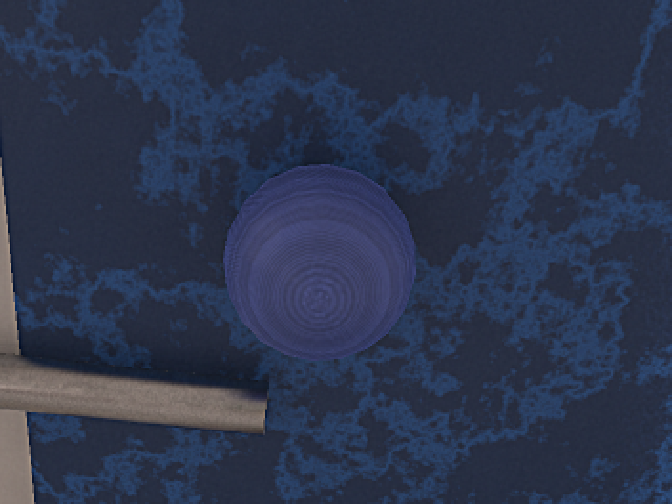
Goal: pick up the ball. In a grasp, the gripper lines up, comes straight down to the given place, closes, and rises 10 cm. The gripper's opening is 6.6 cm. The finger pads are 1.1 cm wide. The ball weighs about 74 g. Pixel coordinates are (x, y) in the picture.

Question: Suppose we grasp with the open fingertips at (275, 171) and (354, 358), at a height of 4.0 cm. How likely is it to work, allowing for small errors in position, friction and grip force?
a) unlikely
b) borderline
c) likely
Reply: b
